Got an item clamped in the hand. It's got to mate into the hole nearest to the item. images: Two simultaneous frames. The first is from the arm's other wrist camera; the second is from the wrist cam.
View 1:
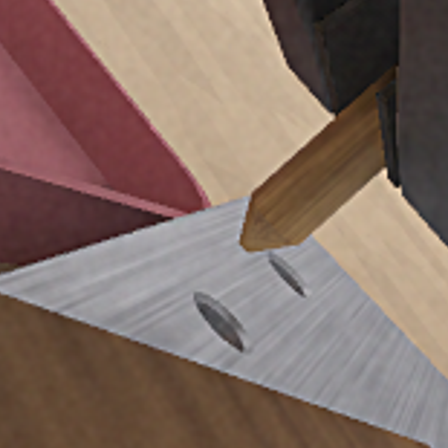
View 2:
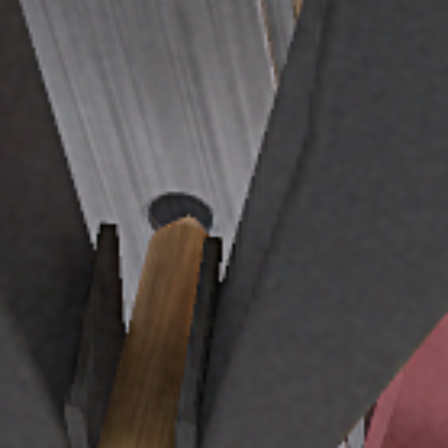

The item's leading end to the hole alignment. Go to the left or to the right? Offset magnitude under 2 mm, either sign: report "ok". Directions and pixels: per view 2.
ok

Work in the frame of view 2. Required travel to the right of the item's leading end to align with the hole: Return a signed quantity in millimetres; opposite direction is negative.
-1.2

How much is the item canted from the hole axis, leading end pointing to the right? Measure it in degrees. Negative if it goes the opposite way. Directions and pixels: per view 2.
1

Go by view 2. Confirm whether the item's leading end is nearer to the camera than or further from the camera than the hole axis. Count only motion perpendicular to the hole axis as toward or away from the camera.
nearer

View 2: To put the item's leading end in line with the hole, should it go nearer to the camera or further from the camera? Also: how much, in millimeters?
further, 9.0 mm
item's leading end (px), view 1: [244, 247]
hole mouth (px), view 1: [224, 322]
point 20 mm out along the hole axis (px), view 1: [348, 205]
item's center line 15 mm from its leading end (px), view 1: [344, 156]
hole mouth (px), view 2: [179, 222]
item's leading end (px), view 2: [190, 222]
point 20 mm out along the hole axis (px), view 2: [156, 338]
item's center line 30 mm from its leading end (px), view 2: [145, 420]
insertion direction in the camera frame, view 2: [0.08, -0.74, 0.67]
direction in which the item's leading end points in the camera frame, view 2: [0.10, -0.74, 0.66]
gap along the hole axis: 9.6 mm
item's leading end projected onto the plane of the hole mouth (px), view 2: [200, 169]
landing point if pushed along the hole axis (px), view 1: [180, 307]

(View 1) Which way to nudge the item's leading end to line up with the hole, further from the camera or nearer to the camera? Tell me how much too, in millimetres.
further, 7.7 mm

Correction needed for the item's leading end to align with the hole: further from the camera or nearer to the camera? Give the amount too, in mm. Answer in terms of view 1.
further, 7.7 mm
